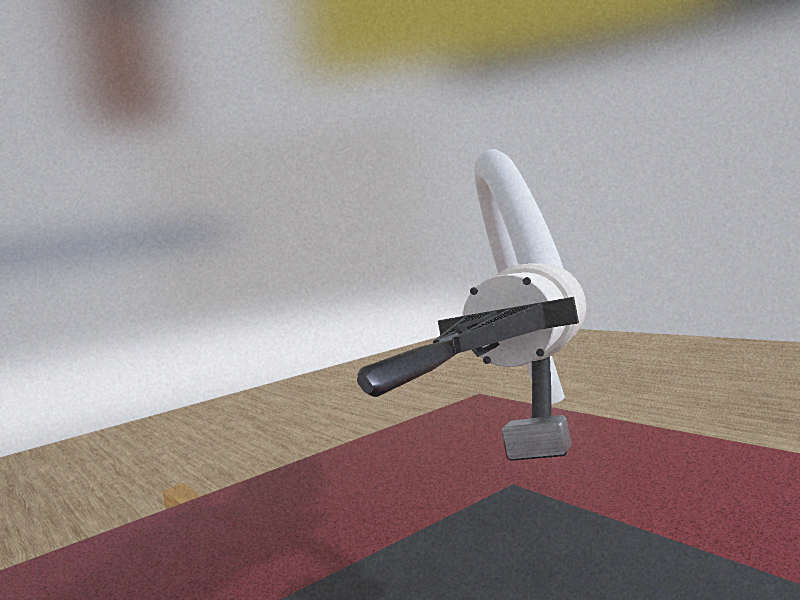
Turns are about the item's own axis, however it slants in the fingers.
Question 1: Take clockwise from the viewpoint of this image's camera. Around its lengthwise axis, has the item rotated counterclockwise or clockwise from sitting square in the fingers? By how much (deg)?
30° counterclockwise

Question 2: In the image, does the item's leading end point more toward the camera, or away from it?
Toward
